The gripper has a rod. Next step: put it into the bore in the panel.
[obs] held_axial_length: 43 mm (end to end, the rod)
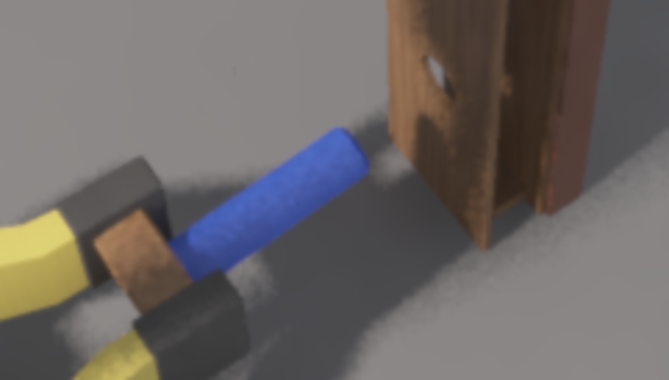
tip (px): [356, 146]
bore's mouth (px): [438, 81]
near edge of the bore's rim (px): [447, 76]
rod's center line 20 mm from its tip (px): [255, 217]
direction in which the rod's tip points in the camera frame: [0.80, -0.52, 0.29]
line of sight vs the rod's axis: 80°
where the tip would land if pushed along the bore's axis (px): [439, 96]

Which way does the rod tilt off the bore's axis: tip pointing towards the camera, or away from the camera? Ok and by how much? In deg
6° towards

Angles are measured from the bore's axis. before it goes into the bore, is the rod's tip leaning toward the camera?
yes

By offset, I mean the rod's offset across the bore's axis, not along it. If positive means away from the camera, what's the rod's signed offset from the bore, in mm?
+3.6 mm

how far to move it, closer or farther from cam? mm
closer, 3.6 mm

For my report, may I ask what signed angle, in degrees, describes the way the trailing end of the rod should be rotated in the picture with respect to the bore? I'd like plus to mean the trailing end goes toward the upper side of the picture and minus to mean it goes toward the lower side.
+3°

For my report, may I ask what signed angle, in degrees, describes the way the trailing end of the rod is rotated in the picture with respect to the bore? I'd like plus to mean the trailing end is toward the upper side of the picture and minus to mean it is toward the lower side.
-3°
